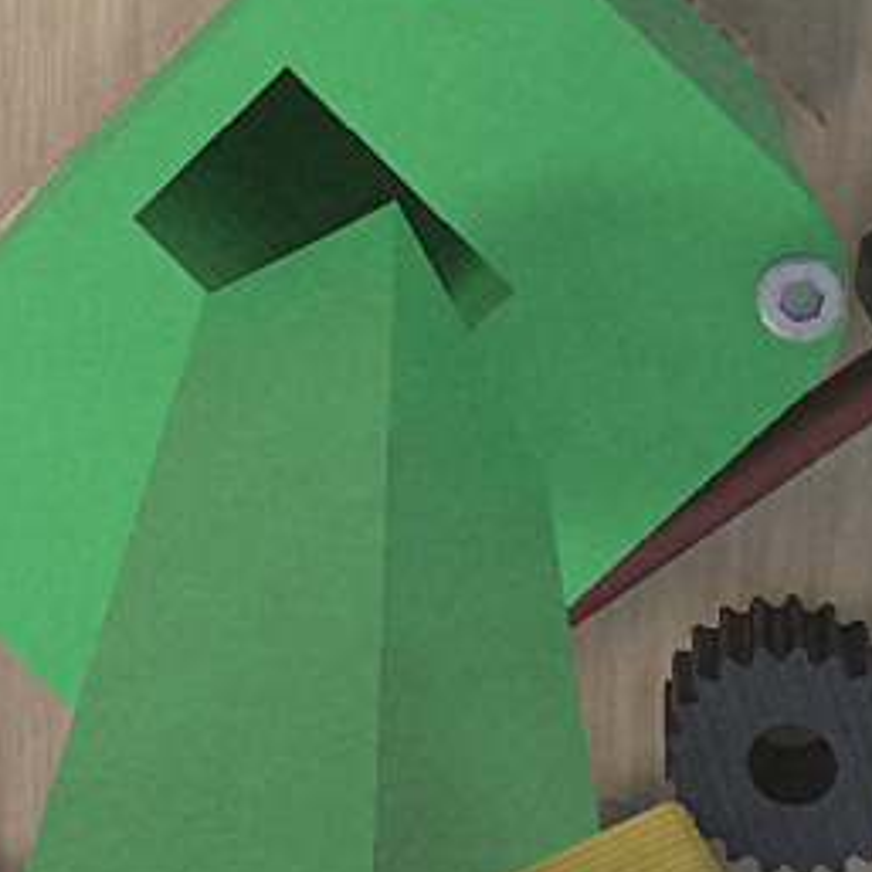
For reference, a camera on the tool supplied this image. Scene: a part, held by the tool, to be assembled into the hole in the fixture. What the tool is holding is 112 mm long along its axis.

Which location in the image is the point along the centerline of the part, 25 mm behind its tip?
(367, 507)
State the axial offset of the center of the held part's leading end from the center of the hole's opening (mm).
10.5
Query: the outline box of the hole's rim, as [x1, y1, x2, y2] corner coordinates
[132, 65, 515, 440]
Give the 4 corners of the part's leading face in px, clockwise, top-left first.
(224, 300), (390, 216), (526, 466), (359, 546)
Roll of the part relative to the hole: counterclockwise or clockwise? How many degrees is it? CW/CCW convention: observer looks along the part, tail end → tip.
17.5° clockwise
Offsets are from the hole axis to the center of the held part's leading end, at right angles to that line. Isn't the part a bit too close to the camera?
No
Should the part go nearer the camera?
Yes
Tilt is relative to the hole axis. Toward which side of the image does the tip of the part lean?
Left
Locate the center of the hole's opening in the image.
(321, 253)
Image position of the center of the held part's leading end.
(374, 382)
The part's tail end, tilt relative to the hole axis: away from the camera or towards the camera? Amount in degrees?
1.0° towards
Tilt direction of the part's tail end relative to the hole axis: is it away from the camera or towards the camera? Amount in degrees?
1.0° towards
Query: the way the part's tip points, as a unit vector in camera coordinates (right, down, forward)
[0.12, -0.10, 0.99]
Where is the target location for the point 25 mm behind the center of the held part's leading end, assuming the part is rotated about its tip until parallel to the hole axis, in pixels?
(348, 509)
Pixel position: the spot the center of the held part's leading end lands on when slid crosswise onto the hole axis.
(308, 291)
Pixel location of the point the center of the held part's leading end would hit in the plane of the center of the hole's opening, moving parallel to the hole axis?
(383, 339)
